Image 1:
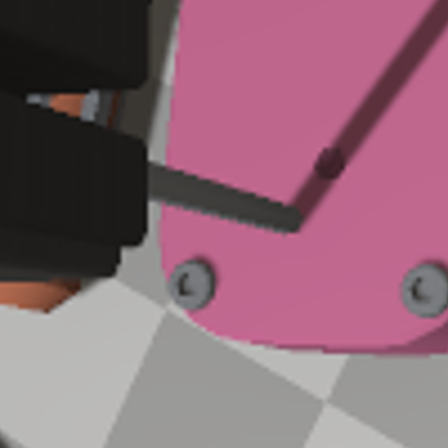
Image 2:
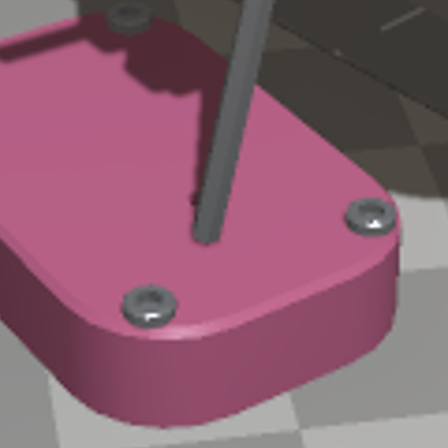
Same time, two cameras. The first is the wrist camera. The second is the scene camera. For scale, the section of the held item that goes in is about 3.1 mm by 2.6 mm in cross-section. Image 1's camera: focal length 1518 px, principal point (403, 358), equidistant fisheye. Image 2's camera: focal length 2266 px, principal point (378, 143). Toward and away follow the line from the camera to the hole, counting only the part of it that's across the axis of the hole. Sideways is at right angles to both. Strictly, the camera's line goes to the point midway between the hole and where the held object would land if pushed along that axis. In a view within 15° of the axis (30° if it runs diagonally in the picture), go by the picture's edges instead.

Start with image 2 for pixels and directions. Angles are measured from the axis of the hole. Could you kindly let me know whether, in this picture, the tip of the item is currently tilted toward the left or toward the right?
The tip is tilted toward the left.

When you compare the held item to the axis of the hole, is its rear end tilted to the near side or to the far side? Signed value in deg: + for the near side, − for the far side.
-2

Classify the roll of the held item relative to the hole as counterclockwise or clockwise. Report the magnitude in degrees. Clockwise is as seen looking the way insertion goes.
Can't tell exactly from this view: somewhere between 21° clockwise and 14° counterclockwise. A closer look or another angle would help.

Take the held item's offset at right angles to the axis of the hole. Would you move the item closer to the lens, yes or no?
No

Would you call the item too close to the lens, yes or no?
Yes
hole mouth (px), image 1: (330, 164)
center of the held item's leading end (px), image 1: (290, 220)
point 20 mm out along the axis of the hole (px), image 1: (230, 120)
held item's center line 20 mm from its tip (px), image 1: (220, 200)
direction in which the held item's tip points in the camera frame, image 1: [0.24, 0.00, 0.97]
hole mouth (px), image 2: (205, 198)
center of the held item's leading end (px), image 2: (205, 236)
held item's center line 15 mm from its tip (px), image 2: (234, 107)
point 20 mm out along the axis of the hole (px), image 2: (205, 28)
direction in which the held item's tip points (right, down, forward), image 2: [-0.22, 0.83, 0.51]
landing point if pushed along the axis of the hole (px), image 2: (205, 239)
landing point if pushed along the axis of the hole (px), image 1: (292, 221)

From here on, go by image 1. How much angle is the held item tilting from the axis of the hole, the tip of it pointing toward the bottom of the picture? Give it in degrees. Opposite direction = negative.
-1

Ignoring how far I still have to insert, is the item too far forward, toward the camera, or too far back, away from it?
It's too far back.

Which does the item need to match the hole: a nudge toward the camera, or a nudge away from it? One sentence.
It needs a nudge toward the camera.
